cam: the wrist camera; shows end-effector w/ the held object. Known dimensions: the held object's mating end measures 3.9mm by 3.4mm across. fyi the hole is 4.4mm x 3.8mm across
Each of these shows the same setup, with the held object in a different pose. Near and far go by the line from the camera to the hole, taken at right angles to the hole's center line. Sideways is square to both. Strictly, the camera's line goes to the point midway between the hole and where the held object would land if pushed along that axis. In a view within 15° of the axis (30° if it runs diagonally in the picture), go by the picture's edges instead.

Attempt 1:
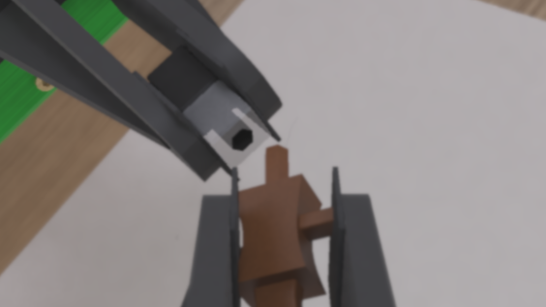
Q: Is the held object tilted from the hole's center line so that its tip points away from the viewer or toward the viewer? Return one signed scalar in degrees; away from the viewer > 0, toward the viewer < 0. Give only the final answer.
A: 6

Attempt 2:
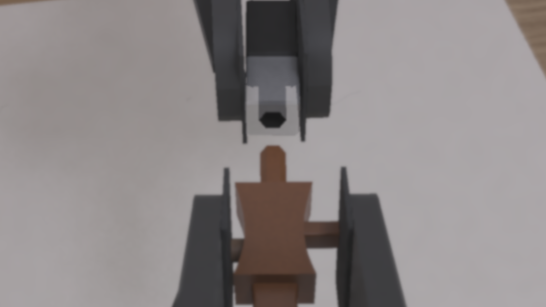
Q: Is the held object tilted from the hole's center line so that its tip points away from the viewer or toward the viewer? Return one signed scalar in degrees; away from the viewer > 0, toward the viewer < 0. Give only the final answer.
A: 0

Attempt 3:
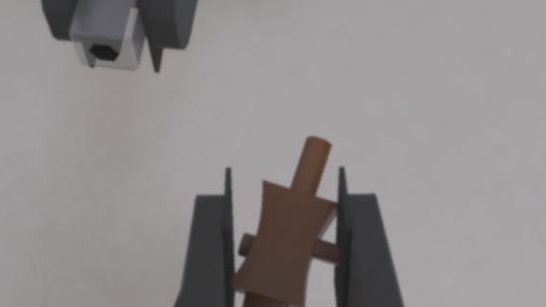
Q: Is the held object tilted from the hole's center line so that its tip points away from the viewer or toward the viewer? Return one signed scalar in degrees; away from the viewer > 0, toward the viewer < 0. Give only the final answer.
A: -16

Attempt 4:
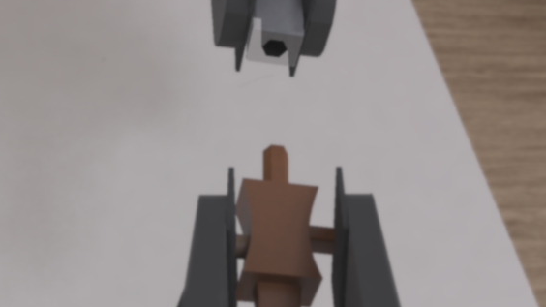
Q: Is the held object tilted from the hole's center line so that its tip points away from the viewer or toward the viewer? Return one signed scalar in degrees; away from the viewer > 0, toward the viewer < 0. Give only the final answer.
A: 0

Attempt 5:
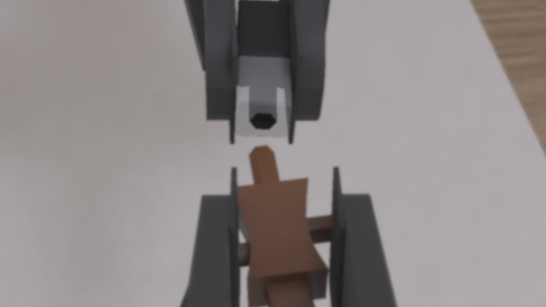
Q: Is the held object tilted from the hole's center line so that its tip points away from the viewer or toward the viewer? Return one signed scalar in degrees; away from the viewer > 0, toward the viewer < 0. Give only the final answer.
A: 0

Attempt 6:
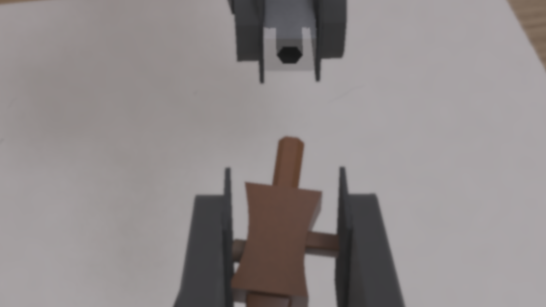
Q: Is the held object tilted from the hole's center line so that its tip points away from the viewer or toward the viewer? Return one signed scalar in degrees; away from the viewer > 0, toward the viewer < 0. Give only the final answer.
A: -17

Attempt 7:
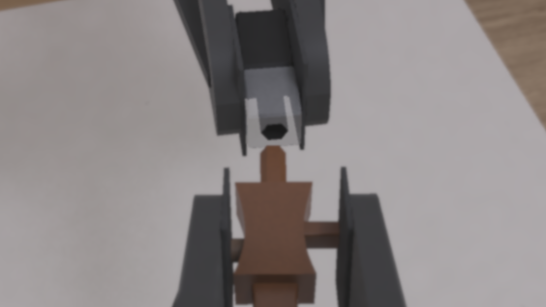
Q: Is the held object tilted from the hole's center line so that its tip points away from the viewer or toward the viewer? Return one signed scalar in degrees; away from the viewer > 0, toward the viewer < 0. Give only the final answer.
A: 1

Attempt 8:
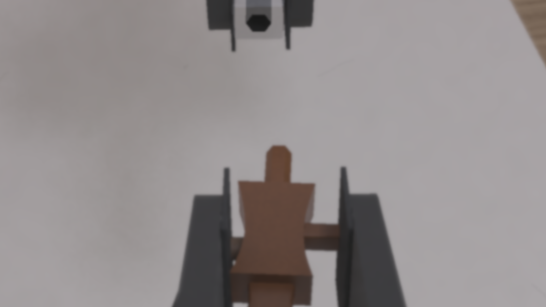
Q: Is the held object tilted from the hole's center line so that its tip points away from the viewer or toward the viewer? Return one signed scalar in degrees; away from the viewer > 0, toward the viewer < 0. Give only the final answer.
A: 0
